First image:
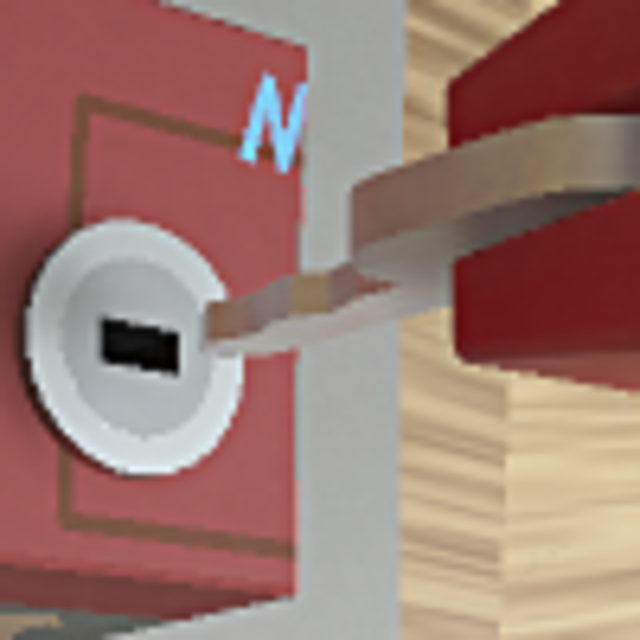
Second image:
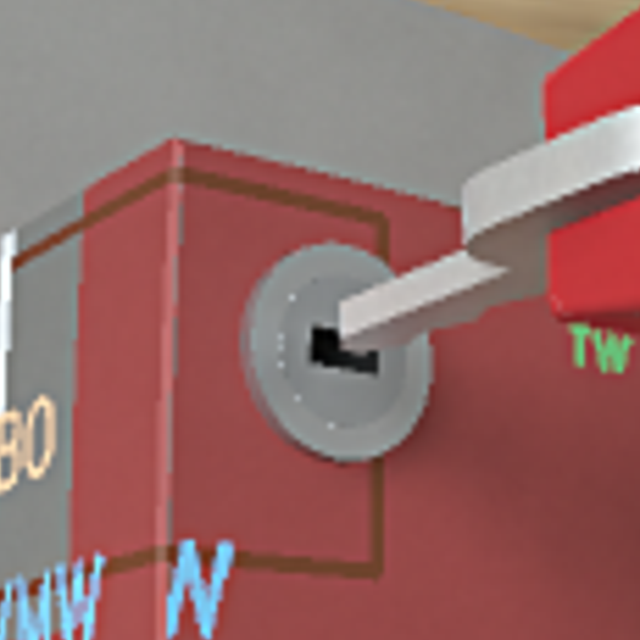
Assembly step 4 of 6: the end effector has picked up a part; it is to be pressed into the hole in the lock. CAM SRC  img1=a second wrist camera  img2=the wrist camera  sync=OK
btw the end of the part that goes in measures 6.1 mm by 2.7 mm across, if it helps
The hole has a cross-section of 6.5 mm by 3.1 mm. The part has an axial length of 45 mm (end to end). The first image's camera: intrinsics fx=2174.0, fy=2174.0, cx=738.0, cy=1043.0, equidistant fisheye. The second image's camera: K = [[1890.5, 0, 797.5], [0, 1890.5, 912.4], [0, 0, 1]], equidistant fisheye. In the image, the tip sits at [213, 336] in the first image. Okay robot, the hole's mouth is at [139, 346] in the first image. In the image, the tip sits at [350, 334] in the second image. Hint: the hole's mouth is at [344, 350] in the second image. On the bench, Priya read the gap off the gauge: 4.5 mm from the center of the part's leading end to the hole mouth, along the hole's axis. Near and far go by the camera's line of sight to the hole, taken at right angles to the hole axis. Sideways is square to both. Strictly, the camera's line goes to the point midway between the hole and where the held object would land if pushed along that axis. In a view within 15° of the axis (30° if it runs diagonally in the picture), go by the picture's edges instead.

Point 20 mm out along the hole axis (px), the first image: [336, 272]
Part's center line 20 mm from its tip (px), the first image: [422, 273]
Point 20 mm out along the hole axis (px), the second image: [516, 293]
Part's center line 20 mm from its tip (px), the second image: [530, 262]
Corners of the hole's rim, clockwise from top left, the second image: [310, 325], [378, 337], [377, 375], [309, 363]
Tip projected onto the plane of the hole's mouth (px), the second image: [315, 346]
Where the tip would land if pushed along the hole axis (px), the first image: [172, 351]
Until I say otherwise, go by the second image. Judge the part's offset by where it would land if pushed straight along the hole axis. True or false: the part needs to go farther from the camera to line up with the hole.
True
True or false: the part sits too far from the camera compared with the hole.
False
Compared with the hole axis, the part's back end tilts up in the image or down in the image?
Up
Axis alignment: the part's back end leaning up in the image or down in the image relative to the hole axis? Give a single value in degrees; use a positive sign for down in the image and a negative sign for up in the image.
-2
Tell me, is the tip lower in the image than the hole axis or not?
No
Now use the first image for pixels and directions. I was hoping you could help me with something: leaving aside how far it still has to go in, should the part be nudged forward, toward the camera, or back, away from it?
forward
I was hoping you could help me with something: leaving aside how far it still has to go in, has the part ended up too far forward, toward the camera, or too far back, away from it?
back
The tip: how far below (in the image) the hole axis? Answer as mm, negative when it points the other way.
1.1
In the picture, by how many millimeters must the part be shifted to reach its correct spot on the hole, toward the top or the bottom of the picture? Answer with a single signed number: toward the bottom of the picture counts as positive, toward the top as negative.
-1.1 mm
